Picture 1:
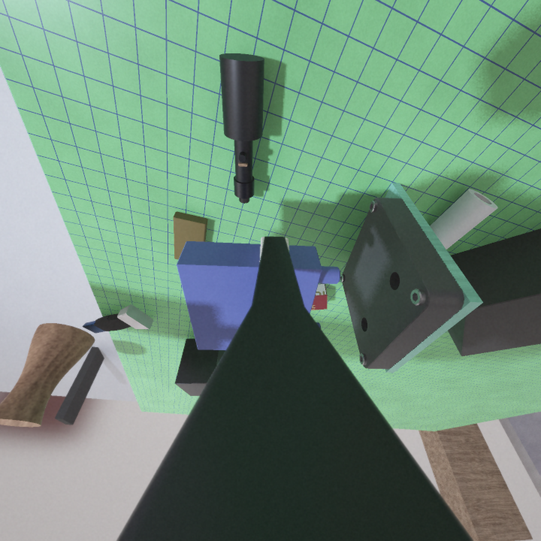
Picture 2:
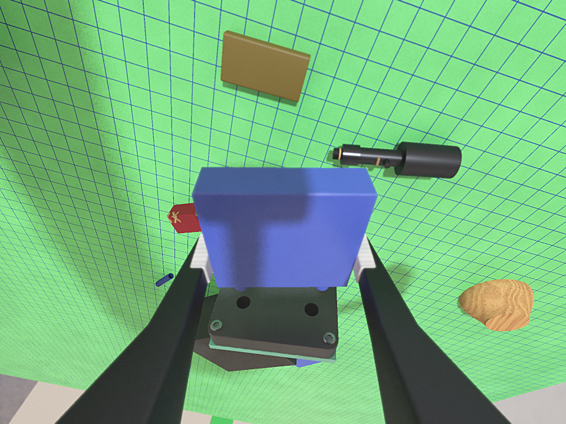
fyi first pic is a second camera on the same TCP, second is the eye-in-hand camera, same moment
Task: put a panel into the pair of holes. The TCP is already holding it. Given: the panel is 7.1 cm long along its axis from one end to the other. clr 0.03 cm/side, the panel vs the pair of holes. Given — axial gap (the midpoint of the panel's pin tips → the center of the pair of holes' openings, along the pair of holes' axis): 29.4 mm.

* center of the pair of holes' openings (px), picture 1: (377, 305)
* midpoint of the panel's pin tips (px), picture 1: (327, 305)
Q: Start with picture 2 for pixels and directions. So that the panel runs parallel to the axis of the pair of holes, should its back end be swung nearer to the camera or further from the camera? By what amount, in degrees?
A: further, 1°
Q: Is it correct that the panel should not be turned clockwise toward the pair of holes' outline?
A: No
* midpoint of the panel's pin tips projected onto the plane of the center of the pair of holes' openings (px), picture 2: (282, 311)
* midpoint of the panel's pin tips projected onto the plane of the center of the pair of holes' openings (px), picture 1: (381, 307)
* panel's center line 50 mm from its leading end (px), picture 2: (283, 219)
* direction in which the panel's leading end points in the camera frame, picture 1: [1.00, 0.03, 0.06]
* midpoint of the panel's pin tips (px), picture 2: (281, 284)
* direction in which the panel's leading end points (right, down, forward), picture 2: [-0.02, 0.73, 0.69]
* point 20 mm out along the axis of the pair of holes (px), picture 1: (342, 304)
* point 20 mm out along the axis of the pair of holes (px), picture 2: (276, 288)
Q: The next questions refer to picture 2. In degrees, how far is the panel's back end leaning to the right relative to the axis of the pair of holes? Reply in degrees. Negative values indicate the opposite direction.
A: +1
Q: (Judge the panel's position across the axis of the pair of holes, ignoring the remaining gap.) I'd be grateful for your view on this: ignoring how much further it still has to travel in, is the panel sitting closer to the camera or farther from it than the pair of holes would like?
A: closer
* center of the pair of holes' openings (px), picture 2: (277, 305)
